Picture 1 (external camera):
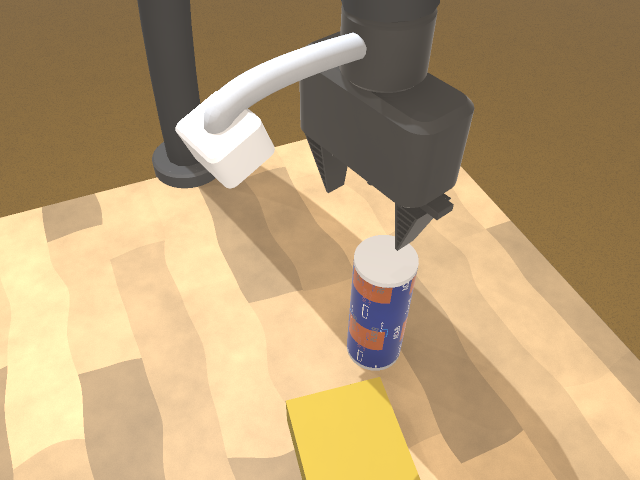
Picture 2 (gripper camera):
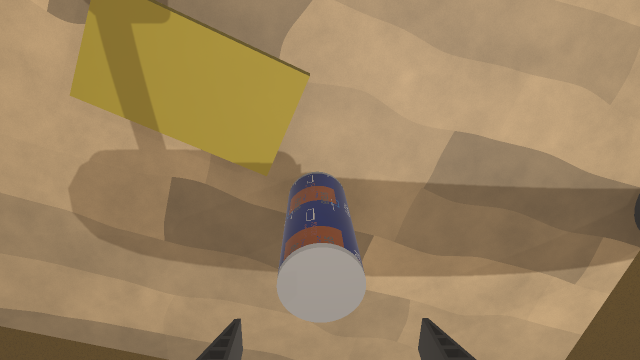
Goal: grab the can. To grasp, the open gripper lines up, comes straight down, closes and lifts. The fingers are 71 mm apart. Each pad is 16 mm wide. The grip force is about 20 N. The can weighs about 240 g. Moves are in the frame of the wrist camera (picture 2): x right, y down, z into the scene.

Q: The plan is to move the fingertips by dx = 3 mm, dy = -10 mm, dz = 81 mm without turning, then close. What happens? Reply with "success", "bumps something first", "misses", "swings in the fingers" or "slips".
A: success
